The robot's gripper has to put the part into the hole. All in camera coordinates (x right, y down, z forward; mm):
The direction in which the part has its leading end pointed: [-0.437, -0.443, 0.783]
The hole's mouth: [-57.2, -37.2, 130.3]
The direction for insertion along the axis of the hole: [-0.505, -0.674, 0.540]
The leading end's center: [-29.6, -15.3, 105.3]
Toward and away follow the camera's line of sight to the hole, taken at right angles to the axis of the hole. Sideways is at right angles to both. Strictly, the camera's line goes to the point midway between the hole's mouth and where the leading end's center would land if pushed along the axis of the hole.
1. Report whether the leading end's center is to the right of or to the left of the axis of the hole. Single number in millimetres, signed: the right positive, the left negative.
8.1
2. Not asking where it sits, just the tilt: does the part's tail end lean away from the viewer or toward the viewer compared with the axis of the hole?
toward
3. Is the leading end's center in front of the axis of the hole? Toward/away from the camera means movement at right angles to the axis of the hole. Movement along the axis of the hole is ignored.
yes
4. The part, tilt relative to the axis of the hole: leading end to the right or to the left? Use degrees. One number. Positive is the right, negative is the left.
0
